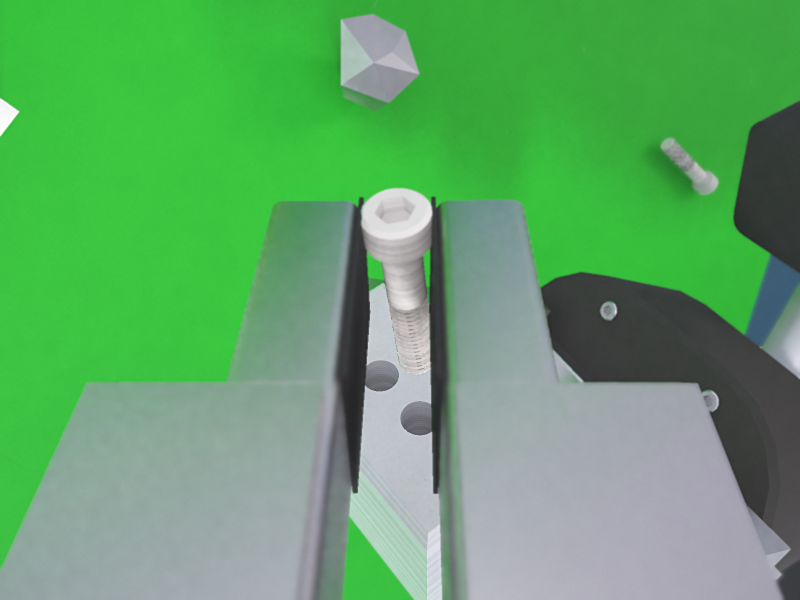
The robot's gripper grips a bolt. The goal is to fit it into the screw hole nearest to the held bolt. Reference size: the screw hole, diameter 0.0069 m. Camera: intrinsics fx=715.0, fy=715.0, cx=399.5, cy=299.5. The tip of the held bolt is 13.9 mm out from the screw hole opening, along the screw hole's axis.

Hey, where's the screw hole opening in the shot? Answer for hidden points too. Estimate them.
(419, 417)
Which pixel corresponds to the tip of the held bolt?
(416, 359)
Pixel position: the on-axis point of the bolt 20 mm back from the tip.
(404, 278)
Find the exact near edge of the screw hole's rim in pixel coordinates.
(420, 435)
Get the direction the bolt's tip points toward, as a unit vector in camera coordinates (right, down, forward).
[0.10, 0.64, 0.77]
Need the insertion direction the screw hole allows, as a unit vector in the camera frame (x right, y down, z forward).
[0.03, 0.64, 0.77]
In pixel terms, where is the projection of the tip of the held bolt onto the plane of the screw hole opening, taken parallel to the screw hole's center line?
(417, 405)
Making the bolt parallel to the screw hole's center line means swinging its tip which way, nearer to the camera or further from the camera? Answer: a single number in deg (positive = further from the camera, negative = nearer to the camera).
0
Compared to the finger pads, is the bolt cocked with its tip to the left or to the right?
right
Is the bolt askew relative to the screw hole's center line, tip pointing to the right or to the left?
right
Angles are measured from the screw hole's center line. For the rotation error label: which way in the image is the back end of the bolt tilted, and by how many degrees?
Left, 4°
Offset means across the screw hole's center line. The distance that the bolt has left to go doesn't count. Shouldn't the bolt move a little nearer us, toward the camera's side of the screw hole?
Yes
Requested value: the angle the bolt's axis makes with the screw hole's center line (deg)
4°
